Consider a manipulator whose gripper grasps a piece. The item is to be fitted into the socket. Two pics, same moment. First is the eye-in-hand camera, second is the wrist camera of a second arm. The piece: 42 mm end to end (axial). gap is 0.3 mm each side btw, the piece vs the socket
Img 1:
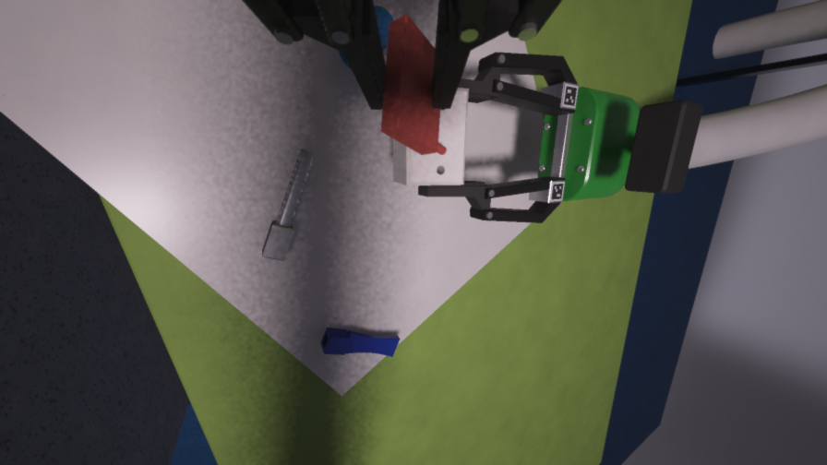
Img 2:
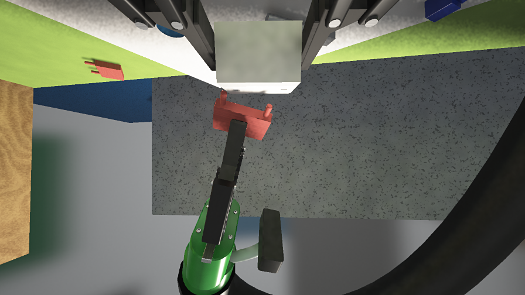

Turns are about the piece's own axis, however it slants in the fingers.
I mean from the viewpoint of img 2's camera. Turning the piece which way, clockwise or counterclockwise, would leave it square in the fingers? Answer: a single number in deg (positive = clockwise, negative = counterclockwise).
5
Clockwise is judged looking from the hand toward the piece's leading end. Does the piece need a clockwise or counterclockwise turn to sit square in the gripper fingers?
counterclockwise
